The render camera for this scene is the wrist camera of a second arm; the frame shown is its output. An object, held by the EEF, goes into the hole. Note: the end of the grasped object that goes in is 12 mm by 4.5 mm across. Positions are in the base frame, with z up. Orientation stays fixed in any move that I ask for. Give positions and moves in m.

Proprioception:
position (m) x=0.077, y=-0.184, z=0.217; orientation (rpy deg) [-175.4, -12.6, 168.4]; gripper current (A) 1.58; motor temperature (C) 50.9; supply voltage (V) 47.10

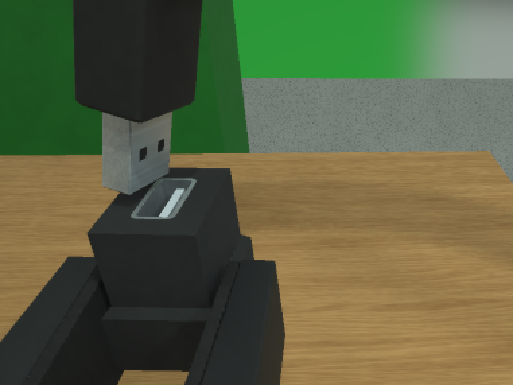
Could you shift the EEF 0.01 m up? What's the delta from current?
x=0.000, y=0.000, z=0.010
